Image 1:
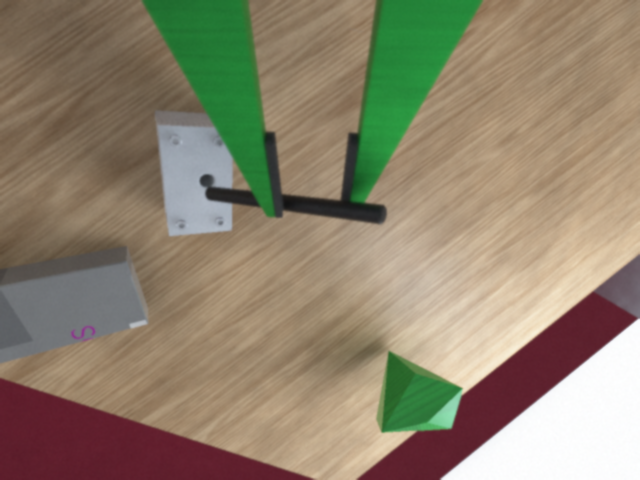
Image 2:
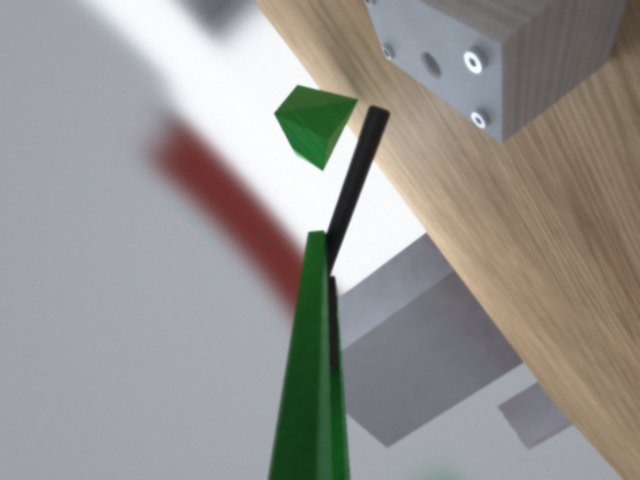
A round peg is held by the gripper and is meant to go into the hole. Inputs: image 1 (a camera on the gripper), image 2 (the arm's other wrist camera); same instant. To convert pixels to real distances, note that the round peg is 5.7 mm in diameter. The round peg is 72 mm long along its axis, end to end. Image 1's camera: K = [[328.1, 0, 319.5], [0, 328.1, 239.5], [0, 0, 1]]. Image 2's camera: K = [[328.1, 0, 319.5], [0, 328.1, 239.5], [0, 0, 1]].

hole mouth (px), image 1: (207, 181)
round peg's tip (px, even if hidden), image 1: (209, 193)
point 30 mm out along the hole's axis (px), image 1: (221, 212)
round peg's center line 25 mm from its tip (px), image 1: (257, 199)
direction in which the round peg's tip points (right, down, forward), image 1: [-0.85, -0.16, 0.51]
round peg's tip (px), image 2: (380, 107)
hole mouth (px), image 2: (431, 65)
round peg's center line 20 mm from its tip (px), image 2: (353, 184)
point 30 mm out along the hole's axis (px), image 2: (333, 148)
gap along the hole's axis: 15.3 mm
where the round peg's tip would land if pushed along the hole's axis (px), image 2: (433, 62)
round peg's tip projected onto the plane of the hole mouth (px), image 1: (203, 178)
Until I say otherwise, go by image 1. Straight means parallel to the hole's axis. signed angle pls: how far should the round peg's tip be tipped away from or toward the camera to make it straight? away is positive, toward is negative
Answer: -4°
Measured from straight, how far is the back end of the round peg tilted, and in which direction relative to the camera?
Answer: 4°, toward the camera
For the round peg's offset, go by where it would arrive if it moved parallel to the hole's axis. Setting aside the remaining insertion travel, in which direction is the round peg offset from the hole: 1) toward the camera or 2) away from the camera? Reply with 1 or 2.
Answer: 1
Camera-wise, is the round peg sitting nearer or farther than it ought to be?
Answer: nearer
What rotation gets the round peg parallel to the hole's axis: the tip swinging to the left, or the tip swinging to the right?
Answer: right
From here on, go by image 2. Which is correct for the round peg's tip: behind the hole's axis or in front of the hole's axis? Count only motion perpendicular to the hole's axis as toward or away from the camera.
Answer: in front
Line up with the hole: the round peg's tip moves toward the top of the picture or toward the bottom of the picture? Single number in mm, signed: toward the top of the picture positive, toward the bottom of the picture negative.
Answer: -0.2
